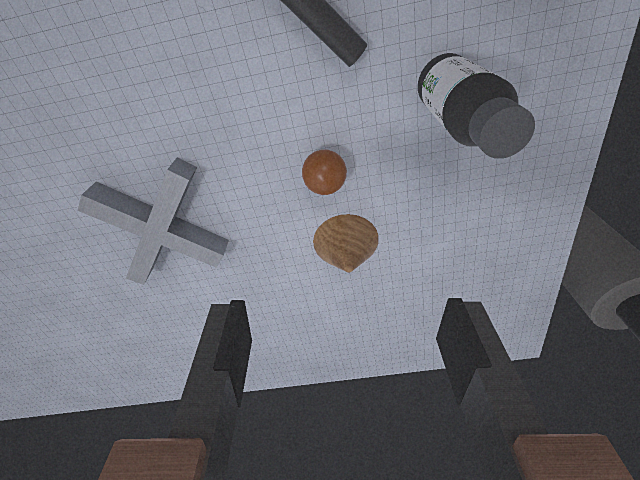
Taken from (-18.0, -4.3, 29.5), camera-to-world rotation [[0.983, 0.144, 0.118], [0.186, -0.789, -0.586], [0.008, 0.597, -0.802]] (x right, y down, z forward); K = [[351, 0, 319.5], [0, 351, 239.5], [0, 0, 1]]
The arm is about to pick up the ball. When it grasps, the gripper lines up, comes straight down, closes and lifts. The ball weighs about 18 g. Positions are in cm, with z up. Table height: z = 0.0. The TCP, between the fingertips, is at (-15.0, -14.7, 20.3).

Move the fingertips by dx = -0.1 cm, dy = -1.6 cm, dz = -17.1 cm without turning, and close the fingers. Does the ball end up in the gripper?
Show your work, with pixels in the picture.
Open fingertips: (278, 168) and (372, 168)
Their height above the table: 3.2 cm
Way in: clear.
The fingers overlap it by 0.6 cm from their tips.
They meet a corner or a slope.
That's too steep for friction to hold.
Answer: No
